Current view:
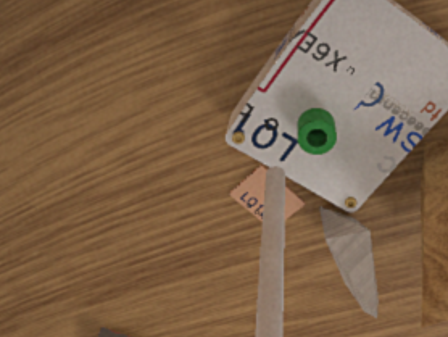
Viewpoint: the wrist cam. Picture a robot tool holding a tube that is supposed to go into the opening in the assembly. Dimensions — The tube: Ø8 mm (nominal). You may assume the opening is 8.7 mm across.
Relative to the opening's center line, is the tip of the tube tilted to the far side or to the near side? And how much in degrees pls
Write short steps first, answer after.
If it were straight, the tube would be seen about 29° from end-on
It's seen about 31° from end-on
Its back end leans 31 - 29 = 2° to the far side, so its tip points to the near side
Answer: 2° to the near side
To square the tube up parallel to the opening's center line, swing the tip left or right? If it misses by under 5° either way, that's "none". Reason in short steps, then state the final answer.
Tip at (275, 174)
50 mm back along its center line: (272, 251)
If it were straight, that would be at (271, 246)
The difference has a component of 0.5 px right
At about 2.94 px/mm, that's 0.5 / 2.94 = 0.2 mm
Its back end leans asin(0.2 / 50) = 0° that way
Answer: none
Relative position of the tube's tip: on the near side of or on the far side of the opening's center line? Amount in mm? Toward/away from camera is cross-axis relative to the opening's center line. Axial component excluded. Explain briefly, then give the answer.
Tip at (275, 174), opening at (317, 138)
Gap along the axis ≈ 9.8 mm
Pushed straight in, it lands at (276, 163)
Its miss has a component of 25.4 px to the far side
Scale that way ≈ 2.1 px/mm
Offset = 25.4 / 2.1 = 12.1 mm
Answer: 12.1 mm to the far side
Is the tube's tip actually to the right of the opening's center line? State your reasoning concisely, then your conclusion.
Tip at (275, 174), opening at (317, 138)
Gap along the axis ≈ 9.8 mm
Pushed straight in, it lands at (276, 163)
Its miss has a component of 40.5 px left
Scale that way ≈ 2.4 px/mm
Offset = 40.5 / 2.4 = 16.9 mm
Answer: No
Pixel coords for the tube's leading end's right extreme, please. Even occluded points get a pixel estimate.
(285, 174)
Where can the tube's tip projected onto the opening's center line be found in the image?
(317, 148)
